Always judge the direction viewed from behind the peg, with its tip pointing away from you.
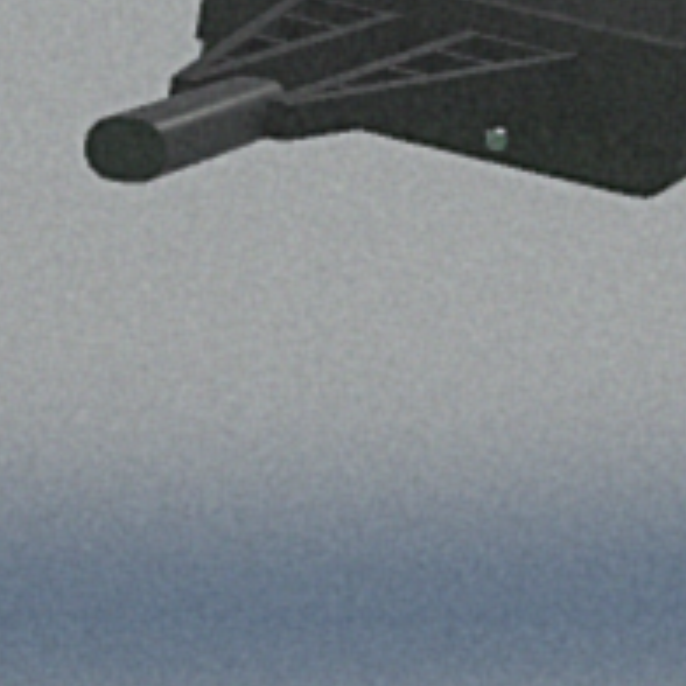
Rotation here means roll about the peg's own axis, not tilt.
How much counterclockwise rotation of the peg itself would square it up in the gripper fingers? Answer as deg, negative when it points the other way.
7

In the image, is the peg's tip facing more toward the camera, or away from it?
toward
